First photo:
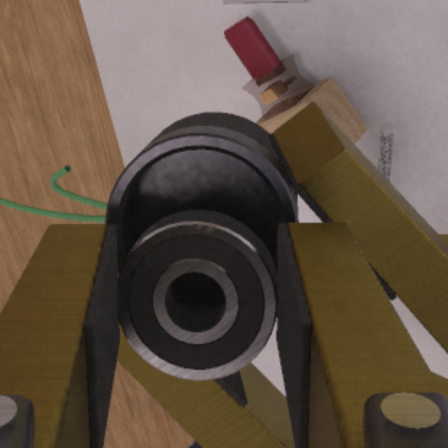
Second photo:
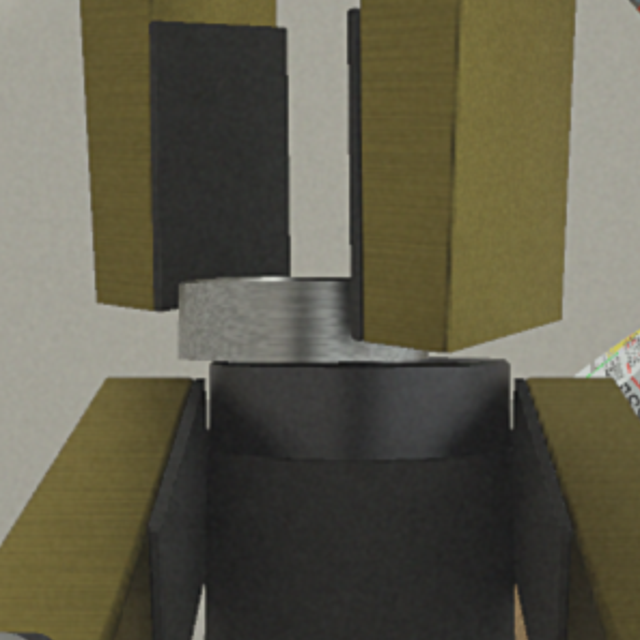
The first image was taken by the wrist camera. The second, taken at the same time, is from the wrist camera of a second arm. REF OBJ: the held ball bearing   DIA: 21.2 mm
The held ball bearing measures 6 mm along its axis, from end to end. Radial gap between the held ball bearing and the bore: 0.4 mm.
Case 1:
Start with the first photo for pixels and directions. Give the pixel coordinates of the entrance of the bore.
(200, 230)
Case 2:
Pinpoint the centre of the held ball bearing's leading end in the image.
(200, 285)
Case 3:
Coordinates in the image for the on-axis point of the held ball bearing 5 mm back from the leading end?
(196, 298)
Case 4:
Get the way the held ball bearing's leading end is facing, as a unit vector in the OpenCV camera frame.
[0.12, -0.08, 0.99]
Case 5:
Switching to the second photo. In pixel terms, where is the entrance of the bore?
(359, 359)
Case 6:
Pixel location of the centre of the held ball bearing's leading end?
(303, 358)
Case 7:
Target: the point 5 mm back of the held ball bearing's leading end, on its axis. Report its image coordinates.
(303, 299)
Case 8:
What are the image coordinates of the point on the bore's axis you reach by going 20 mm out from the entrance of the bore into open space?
(359, 139)
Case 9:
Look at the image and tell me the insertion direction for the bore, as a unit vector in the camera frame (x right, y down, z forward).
[0.00, 0.99, -0.16]
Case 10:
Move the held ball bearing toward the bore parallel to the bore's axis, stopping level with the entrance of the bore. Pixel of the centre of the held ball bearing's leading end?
(303, 360)
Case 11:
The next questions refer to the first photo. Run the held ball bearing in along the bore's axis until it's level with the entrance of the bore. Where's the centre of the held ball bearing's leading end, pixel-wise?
(200, 285)
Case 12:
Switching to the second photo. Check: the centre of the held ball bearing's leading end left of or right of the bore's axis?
left
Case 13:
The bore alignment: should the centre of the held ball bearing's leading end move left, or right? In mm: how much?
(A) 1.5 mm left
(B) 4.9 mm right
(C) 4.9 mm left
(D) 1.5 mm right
B
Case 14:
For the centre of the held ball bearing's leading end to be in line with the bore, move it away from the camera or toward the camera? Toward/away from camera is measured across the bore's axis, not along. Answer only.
away
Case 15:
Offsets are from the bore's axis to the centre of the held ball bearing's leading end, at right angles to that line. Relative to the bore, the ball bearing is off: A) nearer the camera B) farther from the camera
A
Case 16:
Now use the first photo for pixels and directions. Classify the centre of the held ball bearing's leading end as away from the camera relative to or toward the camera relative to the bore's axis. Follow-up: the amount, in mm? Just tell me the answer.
away, 7.3 mm
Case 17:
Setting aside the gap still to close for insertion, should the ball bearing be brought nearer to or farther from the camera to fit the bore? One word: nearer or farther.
nearer
